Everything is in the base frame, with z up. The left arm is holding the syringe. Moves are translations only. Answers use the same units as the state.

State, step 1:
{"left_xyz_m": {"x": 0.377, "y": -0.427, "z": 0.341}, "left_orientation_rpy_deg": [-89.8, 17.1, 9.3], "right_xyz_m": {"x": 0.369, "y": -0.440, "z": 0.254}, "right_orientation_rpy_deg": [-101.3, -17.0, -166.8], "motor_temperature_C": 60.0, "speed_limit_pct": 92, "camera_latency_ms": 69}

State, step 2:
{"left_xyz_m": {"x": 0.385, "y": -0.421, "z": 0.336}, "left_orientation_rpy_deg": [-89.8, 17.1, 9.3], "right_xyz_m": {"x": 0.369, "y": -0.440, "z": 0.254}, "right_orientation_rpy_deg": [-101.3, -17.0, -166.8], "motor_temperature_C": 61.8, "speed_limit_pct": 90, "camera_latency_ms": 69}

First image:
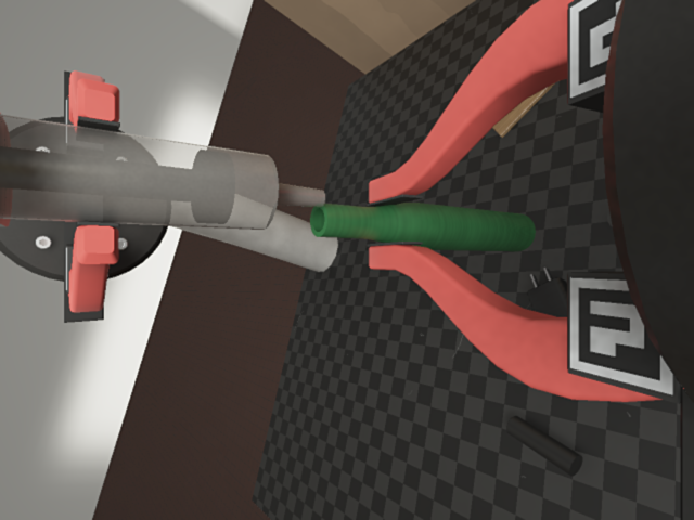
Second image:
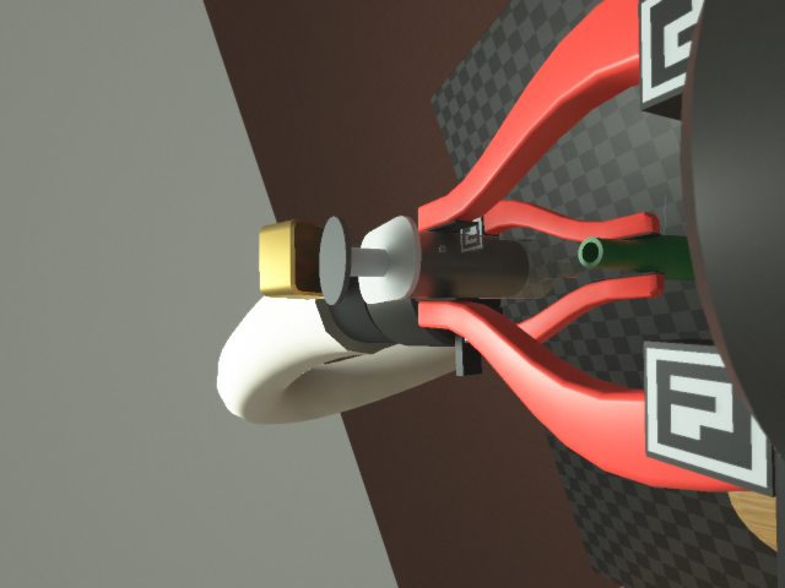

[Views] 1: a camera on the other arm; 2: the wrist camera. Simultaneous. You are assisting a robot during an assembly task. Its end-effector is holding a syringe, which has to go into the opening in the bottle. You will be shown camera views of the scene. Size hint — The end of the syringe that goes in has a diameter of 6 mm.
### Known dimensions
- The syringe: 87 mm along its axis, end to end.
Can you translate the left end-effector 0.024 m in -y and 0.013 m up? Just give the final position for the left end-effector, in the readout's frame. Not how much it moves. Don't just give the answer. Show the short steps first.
Now at {"x": 0.385, "y": -0.421, "z": 0.336}
Move by {"x": 0.000, "y": -0.024, "z": 0.013}
x: 0.385 + 0.000 = 0.385
y: -0.421 - 0.024 = -0.445
z: 0.336 + 0.013 = 0.349
Answer: {"x": 0.385, "y": -0.445, "z": 0.349}
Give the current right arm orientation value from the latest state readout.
[-101.3, -17.0, -166.8]
